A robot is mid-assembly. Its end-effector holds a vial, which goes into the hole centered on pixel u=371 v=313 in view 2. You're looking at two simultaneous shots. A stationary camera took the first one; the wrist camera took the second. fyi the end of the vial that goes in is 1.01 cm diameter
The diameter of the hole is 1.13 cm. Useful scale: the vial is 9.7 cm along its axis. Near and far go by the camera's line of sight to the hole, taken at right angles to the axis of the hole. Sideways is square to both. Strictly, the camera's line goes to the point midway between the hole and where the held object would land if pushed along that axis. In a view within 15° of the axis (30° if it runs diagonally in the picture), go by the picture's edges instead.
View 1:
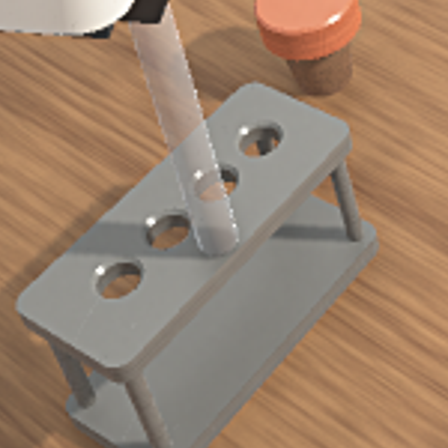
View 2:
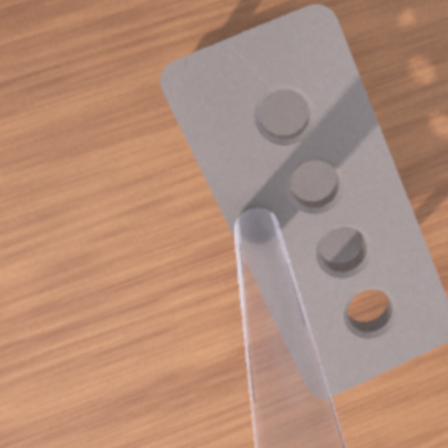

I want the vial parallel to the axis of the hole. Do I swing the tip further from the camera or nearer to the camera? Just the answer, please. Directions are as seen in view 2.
Further
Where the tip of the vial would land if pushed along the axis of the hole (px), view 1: (219, 243)
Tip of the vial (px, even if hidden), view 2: (256, 227)
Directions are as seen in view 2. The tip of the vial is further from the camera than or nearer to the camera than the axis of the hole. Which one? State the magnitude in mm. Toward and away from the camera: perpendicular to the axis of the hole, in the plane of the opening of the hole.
Nearer, 29.2 mm
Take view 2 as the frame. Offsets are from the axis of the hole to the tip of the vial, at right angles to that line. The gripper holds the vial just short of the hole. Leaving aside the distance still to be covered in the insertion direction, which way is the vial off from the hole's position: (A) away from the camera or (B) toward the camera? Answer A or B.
B
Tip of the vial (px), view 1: (219, 242)
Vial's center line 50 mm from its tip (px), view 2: (284, 366)
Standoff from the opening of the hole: 0.5 mm
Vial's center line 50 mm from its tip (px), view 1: (173, 93)
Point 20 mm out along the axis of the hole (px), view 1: (242, 87)
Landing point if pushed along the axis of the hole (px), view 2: (256, 226)
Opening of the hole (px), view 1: (258, 138)
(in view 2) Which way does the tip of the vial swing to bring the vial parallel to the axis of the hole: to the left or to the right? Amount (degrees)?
Right, 3 degrees
